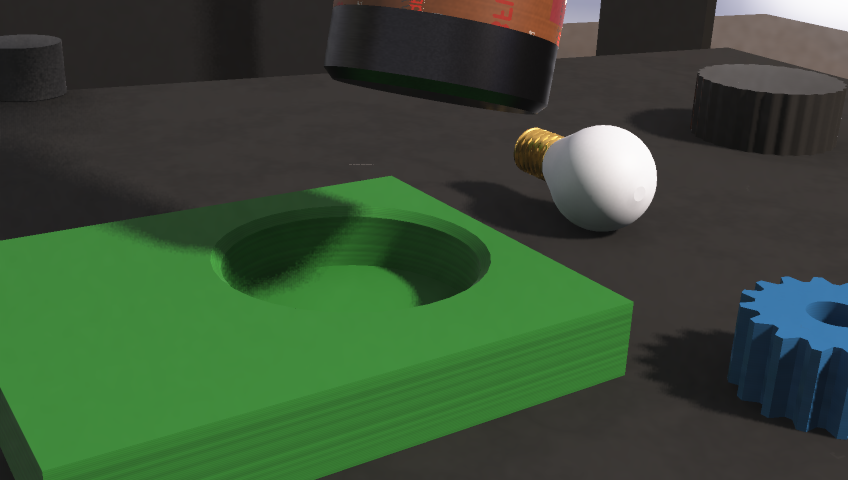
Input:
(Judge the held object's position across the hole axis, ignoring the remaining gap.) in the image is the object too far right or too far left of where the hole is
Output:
too far right

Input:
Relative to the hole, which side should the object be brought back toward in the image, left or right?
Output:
Left

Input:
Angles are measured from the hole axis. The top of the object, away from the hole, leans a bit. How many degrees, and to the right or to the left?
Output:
8° to the right

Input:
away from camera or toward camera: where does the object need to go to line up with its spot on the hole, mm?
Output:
away from camera, 0.9 mm

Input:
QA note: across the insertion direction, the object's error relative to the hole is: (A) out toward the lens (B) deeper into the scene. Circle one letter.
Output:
A

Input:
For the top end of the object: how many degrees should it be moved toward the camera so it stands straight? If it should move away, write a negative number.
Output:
+15°

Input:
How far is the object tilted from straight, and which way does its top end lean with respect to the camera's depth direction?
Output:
15 degrees, top end away from the camera
